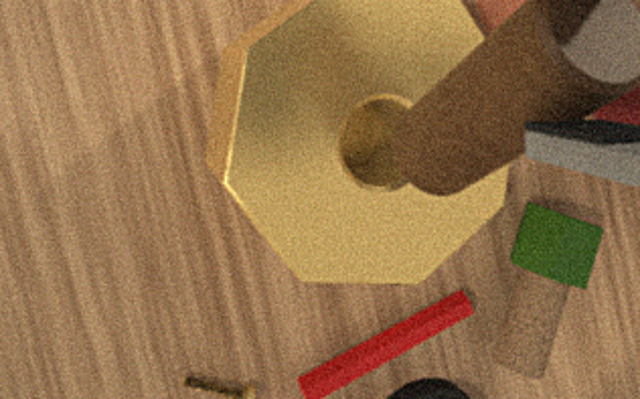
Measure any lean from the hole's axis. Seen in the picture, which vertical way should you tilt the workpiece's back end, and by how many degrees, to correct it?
Down, 24°
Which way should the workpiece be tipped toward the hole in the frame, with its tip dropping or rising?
rising
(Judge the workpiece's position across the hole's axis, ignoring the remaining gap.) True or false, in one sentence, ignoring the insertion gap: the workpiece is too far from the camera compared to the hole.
True, it is too far from the camera.
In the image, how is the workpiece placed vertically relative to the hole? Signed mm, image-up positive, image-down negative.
+2.8 mm
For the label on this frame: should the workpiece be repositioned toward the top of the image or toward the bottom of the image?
Bottom
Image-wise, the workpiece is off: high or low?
High
